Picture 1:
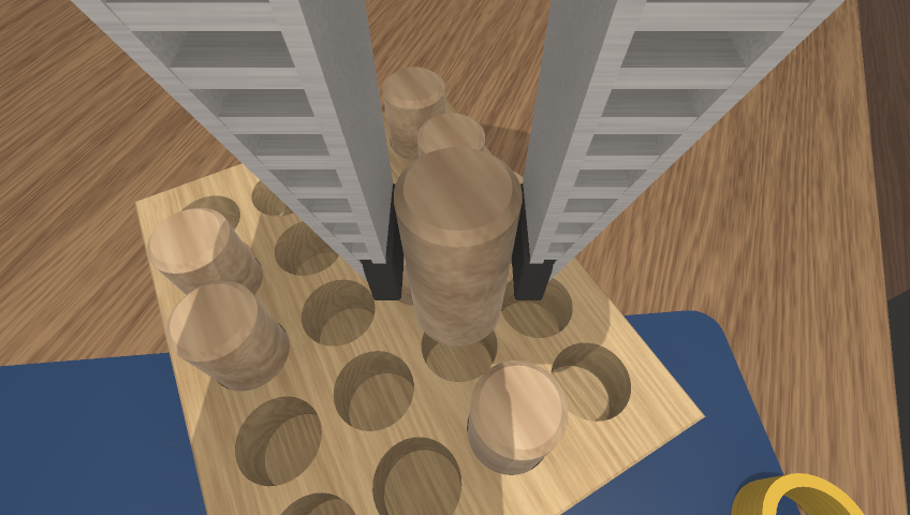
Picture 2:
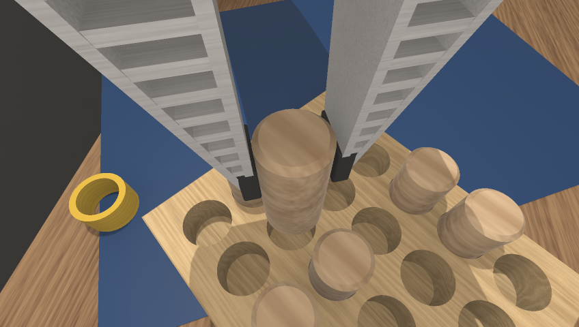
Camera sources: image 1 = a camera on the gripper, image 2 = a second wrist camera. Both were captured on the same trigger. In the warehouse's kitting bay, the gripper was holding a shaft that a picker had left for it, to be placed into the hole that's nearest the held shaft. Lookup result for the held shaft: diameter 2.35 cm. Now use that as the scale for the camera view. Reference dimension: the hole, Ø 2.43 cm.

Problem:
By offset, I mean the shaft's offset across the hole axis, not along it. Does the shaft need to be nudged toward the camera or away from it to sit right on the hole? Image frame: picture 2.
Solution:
Away from it
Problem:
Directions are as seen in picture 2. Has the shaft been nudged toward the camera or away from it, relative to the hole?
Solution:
Toward it
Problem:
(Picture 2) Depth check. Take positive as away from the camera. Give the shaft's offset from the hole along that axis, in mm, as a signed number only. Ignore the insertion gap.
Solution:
-1.2
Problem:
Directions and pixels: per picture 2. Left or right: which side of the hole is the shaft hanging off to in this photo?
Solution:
right
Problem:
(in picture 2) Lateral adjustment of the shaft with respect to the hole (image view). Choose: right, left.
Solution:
Left
